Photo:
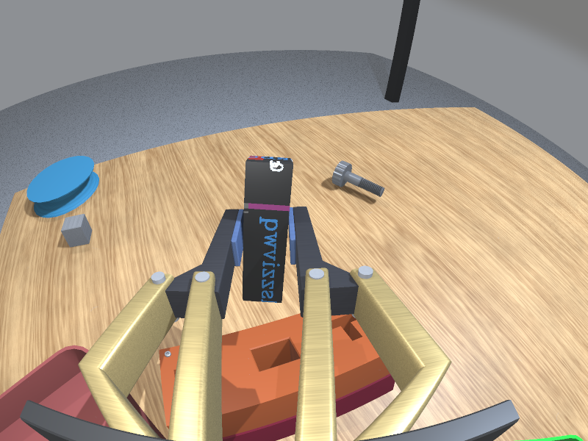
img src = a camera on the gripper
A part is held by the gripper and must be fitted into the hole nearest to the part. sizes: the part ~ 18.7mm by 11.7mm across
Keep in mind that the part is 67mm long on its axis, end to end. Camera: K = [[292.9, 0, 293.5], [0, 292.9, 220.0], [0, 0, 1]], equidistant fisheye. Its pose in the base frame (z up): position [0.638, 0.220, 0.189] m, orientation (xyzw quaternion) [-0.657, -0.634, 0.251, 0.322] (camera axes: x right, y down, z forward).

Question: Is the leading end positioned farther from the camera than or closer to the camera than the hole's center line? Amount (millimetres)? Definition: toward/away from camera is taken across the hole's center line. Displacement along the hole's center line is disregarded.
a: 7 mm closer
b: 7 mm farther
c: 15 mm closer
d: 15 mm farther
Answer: b

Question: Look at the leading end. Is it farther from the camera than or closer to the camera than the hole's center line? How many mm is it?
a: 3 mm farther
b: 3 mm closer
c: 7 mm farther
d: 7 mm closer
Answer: c

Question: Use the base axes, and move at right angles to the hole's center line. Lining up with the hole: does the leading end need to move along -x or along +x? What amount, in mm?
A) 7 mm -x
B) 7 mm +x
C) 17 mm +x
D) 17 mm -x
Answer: B

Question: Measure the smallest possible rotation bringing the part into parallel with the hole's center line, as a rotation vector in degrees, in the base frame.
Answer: [7, 4, 3]

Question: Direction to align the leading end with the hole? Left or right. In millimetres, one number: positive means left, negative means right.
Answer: -2

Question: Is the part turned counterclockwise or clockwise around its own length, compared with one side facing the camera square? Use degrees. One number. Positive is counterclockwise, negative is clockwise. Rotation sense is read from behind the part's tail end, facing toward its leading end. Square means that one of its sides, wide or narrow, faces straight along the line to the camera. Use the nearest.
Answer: -1

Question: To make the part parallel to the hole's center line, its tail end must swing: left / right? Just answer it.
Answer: left

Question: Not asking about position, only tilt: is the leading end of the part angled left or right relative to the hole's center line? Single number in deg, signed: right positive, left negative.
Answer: -8

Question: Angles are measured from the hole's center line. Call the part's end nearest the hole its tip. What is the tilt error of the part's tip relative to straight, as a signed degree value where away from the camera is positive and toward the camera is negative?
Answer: -3°

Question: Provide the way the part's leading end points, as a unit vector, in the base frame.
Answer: [0.36, -0.04, -0.93]

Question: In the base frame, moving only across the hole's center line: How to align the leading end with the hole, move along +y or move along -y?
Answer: +y

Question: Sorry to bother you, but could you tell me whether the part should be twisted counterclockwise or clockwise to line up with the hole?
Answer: Counterclockwise

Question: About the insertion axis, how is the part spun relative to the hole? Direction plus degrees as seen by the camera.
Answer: CW 20°

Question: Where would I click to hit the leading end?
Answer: (262, 295)

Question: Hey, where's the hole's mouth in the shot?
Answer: (274, 353)

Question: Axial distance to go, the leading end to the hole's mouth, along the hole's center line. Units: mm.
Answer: 37 mm

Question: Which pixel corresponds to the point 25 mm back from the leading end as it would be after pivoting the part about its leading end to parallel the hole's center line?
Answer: (257, 252)

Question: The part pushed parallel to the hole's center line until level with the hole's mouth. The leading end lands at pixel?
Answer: (269, 344)

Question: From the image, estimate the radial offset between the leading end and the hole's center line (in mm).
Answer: 7
